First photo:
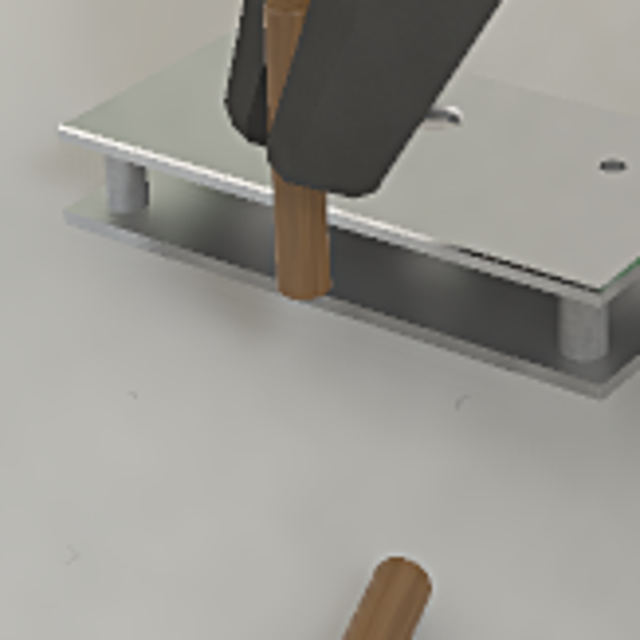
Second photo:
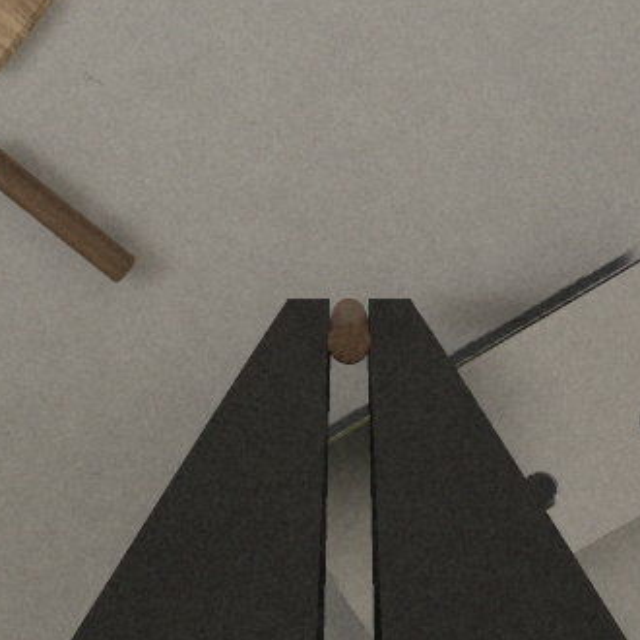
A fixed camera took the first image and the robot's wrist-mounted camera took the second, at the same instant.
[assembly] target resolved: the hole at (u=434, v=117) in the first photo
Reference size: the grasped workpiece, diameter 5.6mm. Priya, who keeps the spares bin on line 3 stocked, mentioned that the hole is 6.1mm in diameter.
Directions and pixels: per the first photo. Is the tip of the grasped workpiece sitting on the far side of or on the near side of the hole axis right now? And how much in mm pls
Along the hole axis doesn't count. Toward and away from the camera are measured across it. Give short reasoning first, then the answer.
The first photo: tip at (304, 289), hole at (434, 117)
The second photo: tip at (349, 315), hole at (539, 491)
Let g be the gap along the axis, d the offset away from the first photo's camera, and s the offset to the right in the first photo
s ≈ -15.0 mm
In the first photo it looks -17.3 mm out along the axis: 0.91 g + 0.42 d + 0.01 s = -17.3
In the second photo it looks -39.6 mm out along the axis: 0.34 g + 0.78 d + 0.53 s = -39.6
Solving: g = -0.1 mm, d = -40.5 mm
=> near side, 40.5 mm
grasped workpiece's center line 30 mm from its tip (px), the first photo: (291, 20)
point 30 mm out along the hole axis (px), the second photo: (580, 555)
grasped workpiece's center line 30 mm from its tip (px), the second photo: (349, 341)
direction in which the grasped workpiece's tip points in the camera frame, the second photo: [0.00, -0.15, 0.99]
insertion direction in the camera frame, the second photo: [0.00, -0.15, 0.99]
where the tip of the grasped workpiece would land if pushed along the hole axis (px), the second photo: (349, 315)
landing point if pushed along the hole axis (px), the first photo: (304, 290)

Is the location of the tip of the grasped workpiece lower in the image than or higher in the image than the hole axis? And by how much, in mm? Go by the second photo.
higher, 29.6 mm

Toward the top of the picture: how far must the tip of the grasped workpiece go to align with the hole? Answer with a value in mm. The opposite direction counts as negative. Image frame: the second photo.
-29.6
